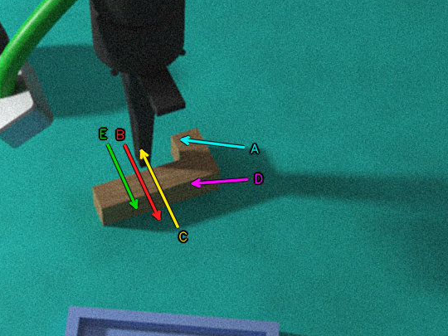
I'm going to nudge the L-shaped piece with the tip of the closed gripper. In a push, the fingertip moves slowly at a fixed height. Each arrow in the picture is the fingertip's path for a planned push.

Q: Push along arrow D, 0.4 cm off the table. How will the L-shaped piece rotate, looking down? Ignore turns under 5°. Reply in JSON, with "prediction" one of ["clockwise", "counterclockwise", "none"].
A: {"prediction": "none"}

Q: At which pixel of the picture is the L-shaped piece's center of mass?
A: [163, 180]

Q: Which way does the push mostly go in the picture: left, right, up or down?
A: left

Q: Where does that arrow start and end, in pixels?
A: From [247, 179] to [192, 183]
